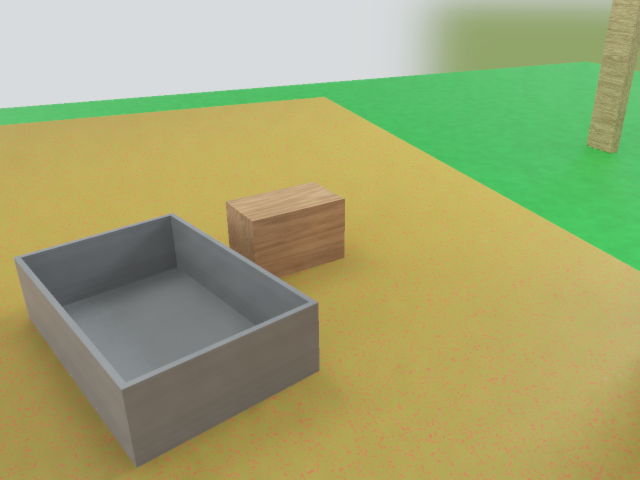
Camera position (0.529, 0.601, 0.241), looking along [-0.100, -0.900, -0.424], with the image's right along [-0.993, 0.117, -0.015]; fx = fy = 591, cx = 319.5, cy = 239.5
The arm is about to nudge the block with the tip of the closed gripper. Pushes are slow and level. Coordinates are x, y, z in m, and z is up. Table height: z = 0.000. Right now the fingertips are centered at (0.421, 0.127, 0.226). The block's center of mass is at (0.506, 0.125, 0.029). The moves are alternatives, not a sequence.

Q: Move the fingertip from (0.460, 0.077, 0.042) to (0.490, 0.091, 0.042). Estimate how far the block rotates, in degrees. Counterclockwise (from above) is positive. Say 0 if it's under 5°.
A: 14

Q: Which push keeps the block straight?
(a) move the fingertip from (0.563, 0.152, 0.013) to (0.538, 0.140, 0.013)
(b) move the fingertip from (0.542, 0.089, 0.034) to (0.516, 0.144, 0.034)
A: (a)
